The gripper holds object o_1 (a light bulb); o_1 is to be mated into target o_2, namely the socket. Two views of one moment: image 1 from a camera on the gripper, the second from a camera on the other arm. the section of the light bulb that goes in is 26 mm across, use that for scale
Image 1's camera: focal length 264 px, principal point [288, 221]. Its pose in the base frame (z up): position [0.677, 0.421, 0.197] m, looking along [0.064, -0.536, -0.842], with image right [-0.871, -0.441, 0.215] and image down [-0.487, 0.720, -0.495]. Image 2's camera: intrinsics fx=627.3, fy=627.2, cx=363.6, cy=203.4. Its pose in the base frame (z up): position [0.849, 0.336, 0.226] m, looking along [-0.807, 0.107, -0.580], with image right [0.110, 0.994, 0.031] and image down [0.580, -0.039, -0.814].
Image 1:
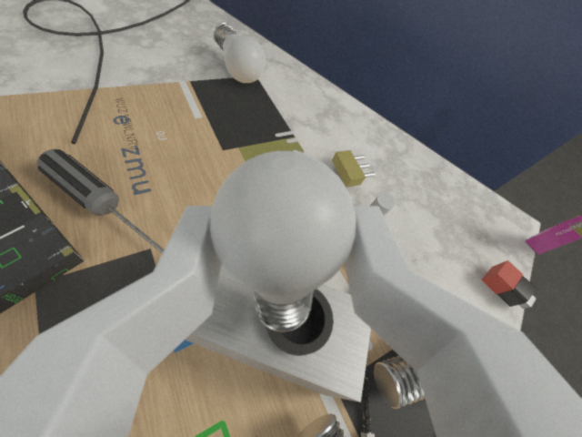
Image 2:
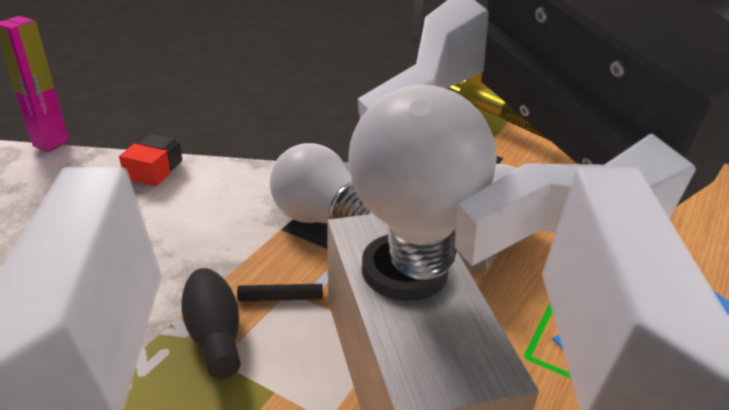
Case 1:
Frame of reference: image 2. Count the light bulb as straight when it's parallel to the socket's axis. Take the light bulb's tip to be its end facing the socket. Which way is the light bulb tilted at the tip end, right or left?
Right

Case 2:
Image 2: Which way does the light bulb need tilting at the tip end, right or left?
Left

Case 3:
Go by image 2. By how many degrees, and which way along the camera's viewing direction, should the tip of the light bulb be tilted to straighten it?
19° toward the camera

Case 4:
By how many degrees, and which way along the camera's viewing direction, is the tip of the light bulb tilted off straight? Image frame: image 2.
19° away from the camera

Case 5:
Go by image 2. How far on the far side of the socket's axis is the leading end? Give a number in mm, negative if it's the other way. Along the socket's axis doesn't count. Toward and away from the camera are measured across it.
-10.3

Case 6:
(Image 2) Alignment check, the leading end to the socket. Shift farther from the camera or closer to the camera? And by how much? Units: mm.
farther, 10.3 mm

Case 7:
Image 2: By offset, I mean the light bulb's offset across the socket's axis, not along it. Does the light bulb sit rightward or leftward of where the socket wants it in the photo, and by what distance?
Rightward, 6.6 mm

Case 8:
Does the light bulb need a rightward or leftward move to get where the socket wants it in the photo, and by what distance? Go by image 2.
Leftward, 6.6 mm
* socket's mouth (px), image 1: [300, 316]
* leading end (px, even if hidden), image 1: [283, 306]
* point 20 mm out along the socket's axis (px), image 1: [312, 308]
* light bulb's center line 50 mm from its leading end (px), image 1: [283, 234]
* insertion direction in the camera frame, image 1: [-0.22, 0.49, 0.84]
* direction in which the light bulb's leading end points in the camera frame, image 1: [-0.01, 0.72, 0.70]
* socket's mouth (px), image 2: [405, 259]
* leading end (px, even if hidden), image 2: [423, 252]
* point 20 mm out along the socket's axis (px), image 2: [409, 221]
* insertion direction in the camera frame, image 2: [-0.03, 0.81, 0.58]
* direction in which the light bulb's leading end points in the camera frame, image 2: [0.09, 0.59, 0.80]
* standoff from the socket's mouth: 13.6 mm
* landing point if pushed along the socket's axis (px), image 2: [420, 278]
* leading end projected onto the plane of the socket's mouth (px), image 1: [278, 312]
